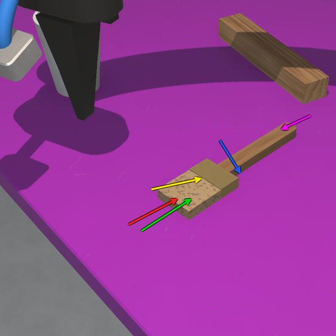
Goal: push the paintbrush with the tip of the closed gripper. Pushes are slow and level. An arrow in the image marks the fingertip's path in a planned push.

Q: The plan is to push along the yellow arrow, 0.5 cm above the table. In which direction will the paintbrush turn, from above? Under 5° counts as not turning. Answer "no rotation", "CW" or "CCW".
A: CCW
